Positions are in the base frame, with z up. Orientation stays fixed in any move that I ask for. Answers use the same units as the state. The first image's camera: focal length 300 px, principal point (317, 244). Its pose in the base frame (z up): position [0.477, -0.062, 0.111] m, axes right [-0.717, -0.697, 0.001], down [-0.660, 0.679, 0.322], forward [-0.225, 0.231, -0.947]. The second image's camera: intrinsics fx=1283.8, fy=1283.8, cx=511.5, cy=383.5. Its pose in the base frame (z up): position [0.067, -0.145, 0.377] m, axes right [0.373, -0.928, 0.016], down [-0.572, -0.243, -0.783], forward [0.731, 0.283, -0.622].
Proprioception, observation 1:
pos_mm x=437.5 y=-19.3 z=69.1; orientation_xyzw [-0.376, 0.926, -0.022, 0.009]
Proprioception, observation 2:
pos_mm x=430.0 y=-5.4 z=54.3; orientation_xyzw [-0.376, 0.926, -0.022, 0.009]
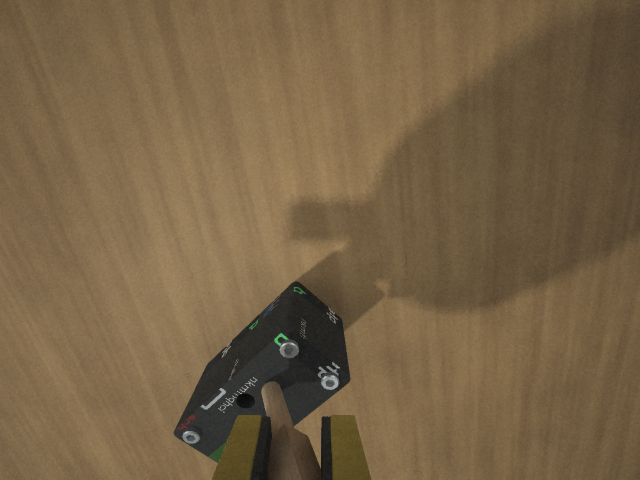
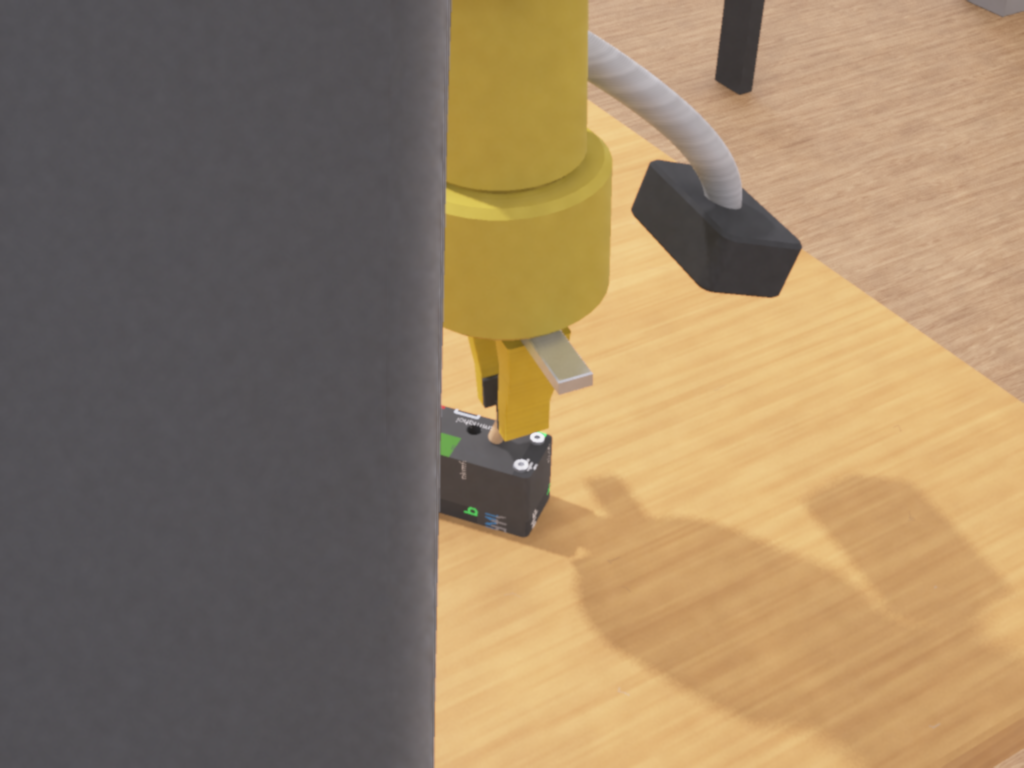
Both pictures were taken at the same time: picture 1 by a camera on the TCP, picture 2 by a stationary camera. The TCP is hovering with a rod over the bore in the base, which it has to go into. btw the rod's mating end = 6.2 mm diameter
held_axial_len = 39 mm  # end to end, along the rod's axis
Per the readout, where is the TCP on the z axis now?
54.3
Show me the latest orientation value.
[-0.376, 0.926, -0.022, 0.009]
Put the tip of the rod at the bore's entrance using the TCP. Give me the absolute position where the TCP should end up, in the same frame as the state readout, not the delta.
x=432.4 y=5.1 z=53.0
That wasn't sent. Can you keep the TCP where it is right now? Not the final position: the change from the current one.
x=0.0 y=0.0 z=0.0
